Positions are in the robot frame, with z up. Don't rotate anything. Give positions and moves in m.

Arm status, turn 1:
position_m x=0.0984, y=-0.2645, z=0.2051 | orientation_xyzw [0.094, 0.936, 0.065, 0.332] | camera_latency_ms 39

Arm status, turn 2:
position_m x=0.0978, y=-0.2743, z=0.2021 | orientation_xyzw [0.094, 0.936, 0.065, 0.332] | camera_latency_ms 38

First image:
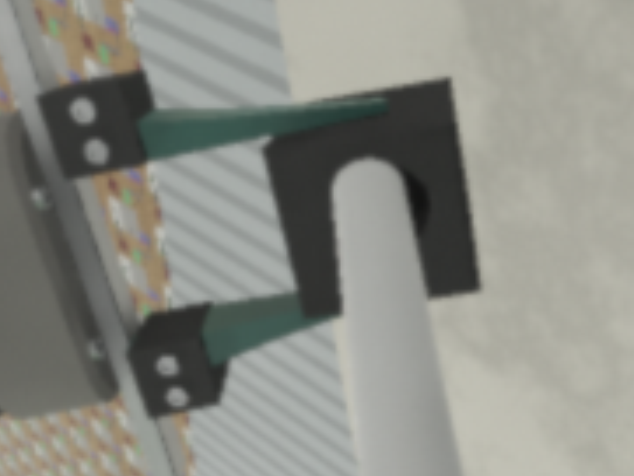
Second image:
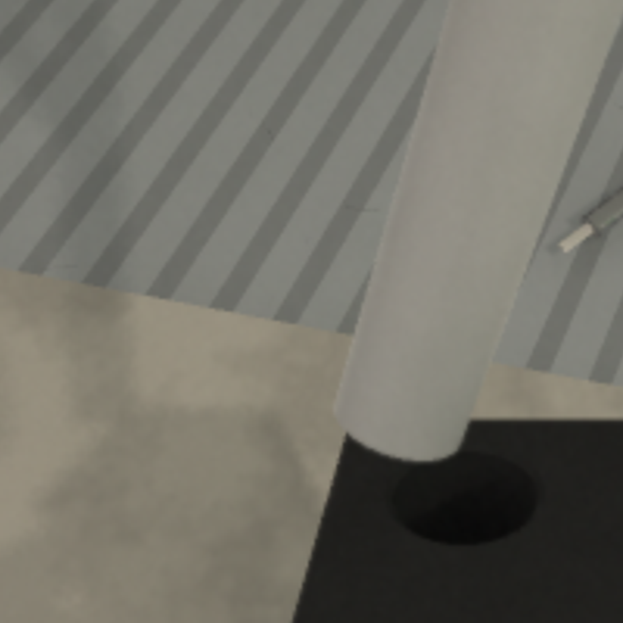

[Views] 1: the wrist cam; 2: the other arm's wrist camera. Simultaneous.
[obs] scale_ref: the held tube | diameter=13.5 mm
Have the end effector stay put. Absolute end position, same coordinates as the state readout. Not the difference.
x=0.0978, y=-0.2743, z=0.2021
